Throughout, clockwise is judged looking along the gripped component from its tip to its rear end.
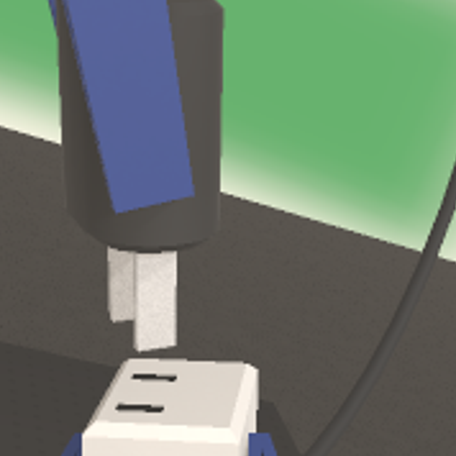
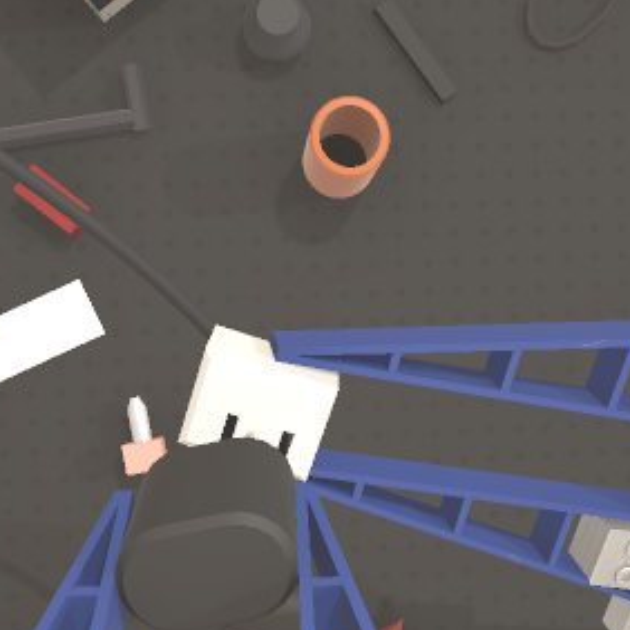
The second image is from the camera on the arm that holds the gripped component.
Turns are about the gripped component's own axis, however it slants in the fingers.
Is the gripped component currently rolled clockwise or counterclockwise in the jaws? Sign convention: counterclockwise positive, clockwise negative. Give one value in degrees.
-10
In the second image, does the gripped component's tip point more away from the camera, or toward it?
Away
